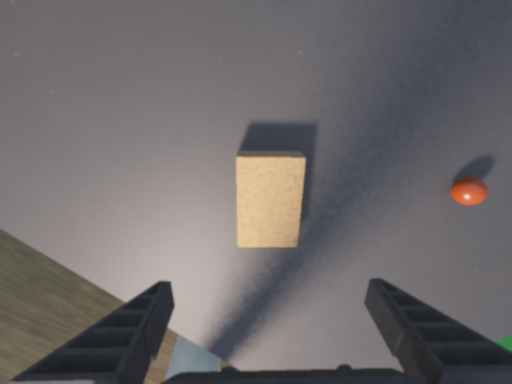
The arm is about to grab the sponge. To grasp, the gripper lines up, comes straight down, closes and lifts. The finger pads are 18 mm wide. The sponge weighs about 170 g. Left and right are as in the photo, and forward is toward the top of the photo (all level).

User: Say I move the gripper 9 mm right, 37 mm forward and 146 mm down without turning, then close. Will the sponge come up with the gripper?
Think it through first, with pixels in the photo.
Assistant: Open fingertips: (220, 157) and (318, 157)
Their height above the table: 13 mm
Way in: clear.
The fingers overlap it by 16 mm from their tips.
Width at the pads: 67 mm
Once gripped, the pads press on it head-on.
Weight: about 170 g
Center of mass: (268, 200), 49 mm horizontally from the middle of where it's gripped
The pads can hold that.
Answer: Yes.
